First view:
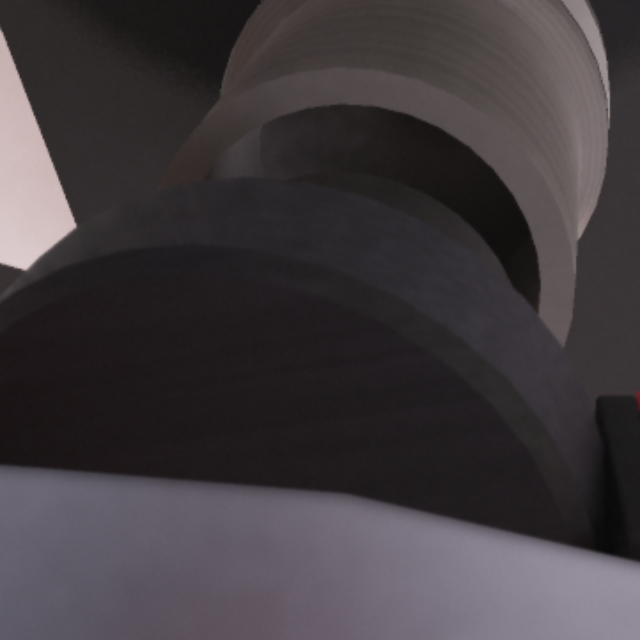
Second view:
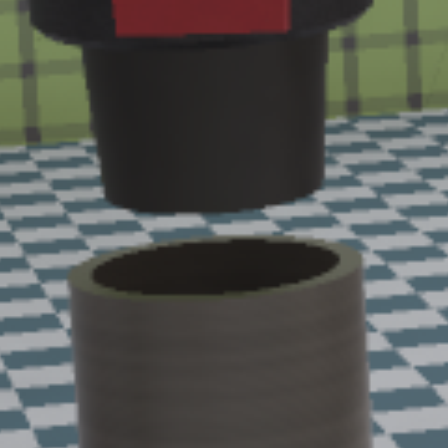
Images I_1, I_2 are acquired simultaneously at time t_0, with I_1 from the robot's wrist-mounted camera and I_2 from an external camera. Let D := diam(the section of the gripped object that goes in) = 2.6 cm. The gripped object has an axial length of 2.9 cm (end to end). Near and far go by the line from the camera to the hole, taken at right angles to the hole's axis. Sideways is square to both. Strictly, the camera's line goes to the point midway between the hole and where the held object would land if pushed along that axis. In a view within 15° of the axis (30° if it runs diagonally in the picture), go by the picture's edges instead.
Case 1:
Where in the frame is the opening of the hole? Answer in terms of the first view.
x=358, y=285

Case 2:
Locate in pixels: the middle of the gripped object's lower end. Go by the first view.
x=353, y=338

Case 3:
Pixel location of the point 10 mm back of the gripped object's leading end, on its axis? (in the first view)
x=321, y=408

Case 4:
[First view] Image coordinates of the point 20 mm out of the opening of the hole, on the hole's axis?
x=309, y=417

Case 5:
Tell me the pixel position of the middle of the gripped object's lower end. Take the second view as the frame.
x=213, y=187

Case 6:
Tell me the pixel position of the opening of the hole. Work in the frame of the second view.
x=215, y=266

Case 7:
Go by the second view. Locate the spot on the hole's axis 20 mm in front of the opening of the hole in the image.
x=204, y=82

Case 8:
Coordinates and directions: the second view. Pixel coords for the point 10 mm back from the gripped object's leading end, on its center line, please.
x=208, y=96

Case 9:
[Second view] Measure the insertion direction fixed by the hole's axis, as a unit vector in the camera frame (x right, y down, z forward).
[0.04, 0.99, 0.15]

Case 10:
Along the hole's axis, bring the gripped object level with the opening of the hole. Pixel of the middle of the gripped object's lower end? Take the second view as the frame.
x=218, y=264

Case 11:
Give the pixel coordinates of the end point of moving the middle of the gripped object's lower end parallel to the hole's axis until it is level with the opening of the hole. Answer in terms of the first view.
x=370, y=288

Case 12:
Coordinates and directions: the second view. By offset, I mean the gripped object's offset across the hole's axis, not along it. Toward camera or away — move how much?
0.9 mm toward the camera.
